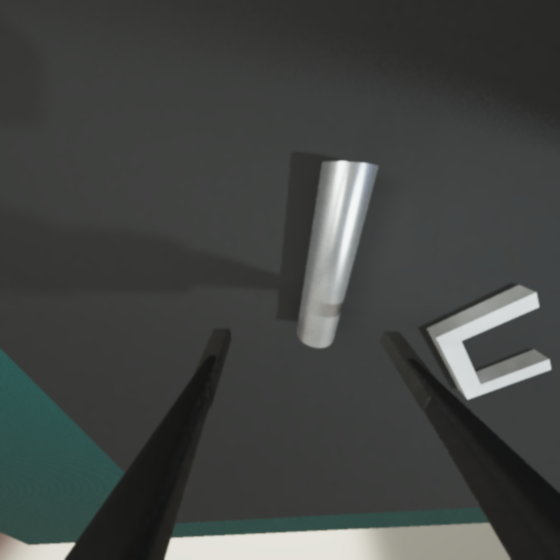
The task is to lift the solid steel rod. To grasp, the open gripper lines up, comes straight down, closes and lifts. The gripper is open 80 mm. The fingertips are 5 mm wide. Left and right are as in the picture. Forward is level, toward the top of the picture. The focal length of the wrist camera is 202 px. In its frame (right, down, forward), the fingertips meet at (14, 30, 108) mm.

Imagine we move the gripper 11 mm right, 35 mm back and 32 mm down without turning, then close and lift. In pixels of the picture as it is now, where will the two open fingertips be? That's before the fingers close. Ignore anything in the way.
(260, 341) and (366, 343)

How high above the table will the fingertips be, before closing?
11 mm

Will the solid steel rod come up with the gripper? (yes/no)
no

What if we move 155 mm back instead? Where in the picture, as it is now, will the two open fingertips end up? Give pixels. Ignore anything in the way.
(250, 471) and (341, 472)

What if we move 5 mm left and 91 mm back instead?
(238, 430) and (347, 431)
